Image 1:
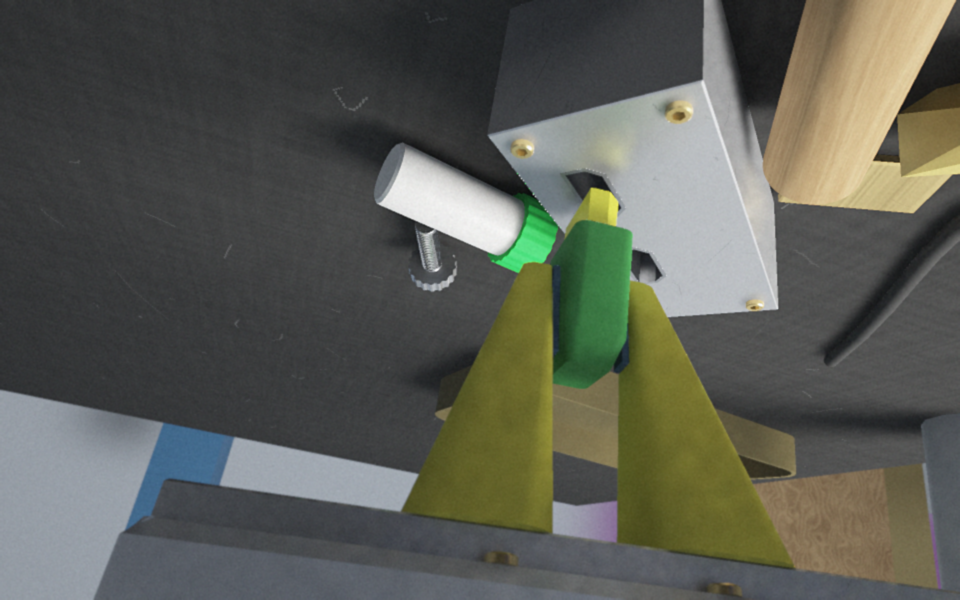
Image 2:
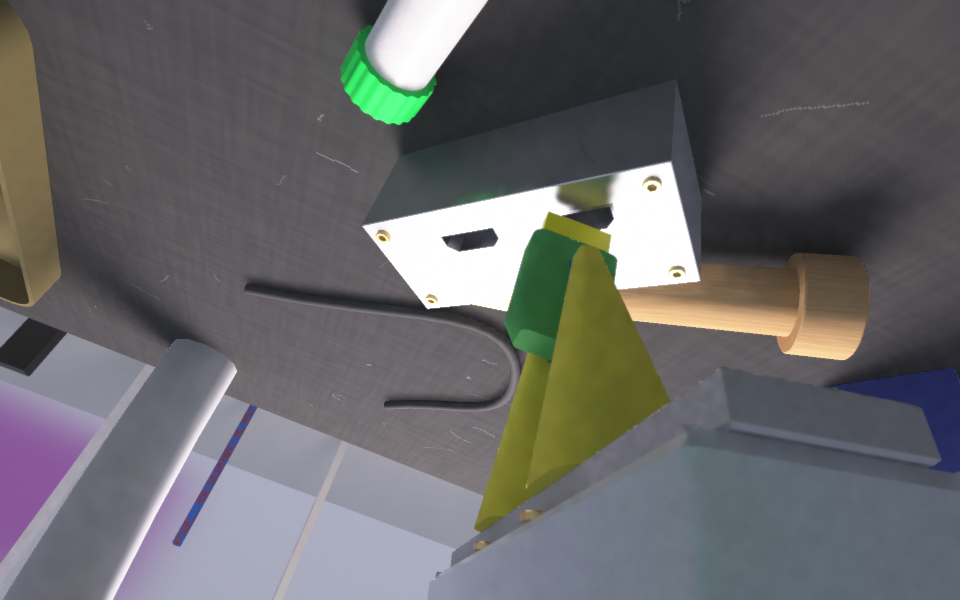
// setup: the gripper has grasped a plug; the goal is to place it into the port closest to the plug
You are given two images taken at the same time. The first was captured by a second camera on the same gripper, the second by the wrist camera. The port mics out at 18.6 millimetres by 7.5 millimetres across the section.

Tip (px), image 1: (592, 211)
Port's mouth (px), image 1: (596, 195)
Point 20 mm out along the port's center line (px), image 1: (589, 272)
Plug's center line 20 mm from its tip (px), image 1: (585, 290)
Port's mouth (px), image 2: (580, 222)
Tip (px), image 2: (575, 230)
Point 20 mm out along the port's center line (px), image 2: (569, 276)
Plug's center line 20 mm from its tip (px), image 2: (563, 286)
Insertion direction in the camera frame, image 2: [0.25, -0.77, 0.59]
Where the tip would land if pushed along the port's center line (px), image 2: (577, 220)
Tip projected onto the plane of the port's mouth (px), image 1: (594, 197)

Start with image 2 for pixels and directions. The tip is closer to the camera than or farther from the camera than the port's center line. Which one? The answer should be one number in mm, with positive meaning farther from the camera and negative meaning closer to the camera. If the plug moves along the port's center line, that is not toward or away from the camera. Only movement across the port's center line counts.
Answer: 0

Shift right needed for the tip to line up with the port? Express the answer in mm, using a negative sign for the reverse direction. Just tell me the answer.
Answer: +1

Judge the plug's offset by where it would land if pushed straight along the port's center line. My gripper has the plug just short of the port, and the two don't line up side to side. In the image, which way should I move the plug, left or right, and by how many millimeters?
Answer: Right, 1 mm

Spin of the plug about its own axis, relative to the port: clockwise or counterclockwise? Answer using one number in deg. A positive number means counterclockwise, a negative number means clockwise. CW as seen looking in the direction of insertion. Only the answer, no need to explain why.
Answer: -40

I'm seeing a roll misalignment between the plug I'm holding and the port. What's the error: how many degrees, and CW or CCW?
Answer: 40° CW

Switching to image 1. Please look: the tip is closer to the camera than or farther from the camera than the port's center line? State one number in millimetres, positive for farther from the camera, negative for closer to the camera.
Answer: +1
